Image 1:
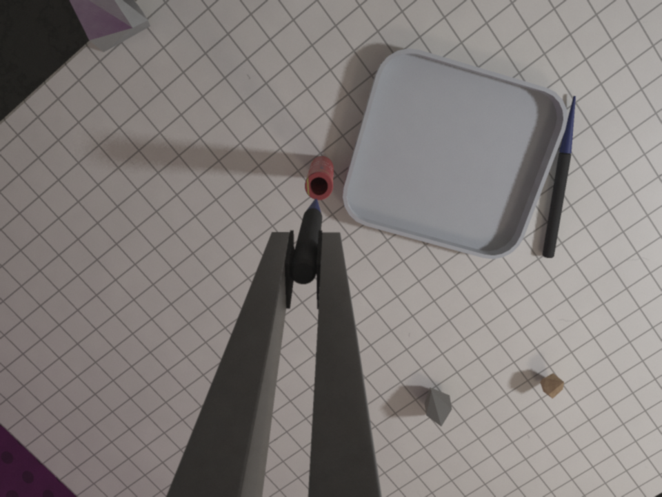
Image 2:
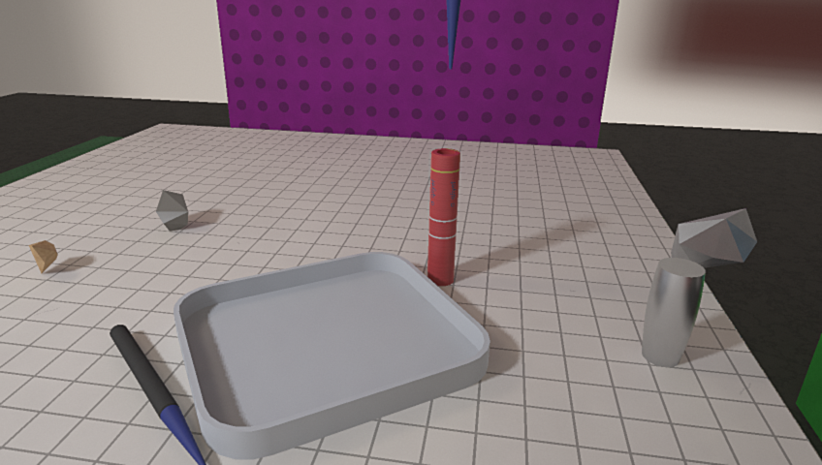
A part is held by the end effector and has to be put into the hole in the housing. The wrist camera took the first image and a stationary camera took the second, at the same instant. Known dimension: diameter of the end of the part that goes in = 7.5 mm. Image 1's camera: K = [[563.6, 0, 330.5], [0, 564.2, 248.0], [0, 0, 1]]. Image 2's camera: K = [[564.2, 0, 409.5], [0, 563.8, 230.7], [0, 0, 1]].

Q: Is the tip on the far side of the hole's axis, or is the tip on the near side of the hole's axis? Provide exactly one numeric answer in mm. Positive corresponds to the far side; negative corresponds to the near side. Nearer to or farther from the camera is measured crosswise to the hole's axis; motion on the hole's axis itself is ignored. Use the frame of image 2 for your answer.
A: -0.2
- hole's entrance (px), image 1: [318, 186]
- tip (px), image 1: [315, 200]
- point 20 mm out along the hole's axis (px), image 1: [317, 192]
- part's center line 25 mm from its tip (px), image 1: [313, 211]
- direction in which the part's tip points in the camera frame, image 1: [0.01, -0.27, 0.96]
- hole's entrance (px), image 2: [445, 152]
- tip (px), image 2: [450, 69]
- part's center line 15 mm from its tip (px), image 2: [452, 36]
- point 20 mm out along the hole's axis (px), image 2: [447, 113]
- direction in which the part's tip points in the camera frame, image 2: [-0.02, 0.92, 0.40]
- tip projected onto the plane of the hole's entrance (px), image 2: [446, 152]
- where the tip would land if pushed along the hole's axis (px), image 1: [318, 185]
